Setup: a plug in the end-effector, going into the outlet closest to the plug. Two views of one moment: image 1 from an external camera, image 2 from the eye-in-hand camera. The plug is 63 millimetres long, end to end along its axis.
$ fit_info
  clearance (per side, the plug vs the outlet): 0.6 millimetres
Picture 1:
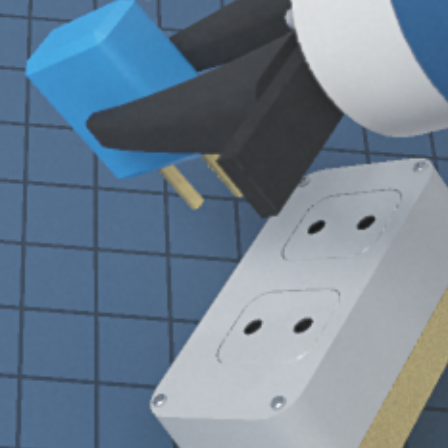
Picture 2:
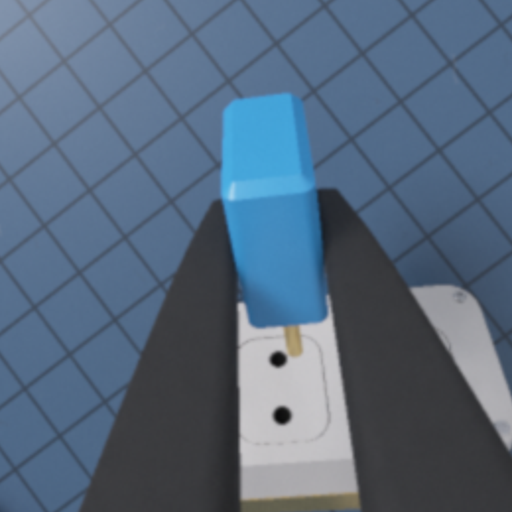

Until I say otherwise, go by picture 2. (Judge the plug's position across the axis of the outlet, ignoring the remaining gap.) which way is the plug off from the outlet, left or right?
right

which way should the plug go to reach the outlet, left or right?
left

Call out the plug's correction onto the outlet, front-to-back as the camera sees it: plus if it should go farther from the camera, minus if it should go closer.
+4.4 mm

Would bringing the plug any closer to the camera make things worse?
Yes

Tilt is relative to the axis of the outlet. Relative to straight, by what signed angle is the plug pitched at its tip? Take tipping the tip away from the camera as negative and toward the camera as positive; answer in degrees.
+7°

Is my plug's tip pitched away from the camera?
No.

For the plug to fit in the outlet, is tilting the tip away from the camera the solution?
Yes
